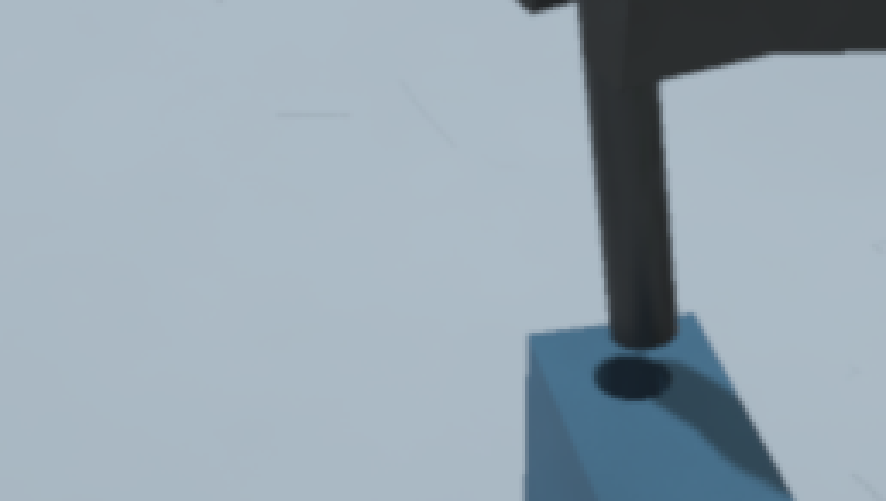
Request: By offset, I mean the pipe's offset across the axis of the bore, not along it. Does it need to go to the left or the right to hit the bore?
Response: left

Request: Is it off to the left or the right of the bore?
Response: right

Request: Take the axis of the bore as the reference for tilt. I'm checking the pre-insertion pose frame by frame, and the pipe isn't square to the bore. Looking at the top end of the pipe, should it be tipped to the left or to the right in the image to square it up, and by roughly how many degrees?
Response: To the right, about 7°

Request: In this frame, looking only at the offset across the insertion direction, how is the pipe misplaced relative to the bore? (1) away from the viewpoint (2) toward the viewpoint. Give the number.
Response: 1

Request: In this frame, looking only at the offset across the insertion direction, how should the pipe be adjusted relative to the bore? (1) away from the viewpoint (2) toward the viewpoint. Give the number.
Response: 2

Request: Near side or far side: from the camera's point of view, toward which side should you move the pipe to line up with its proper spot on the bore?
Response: Near side
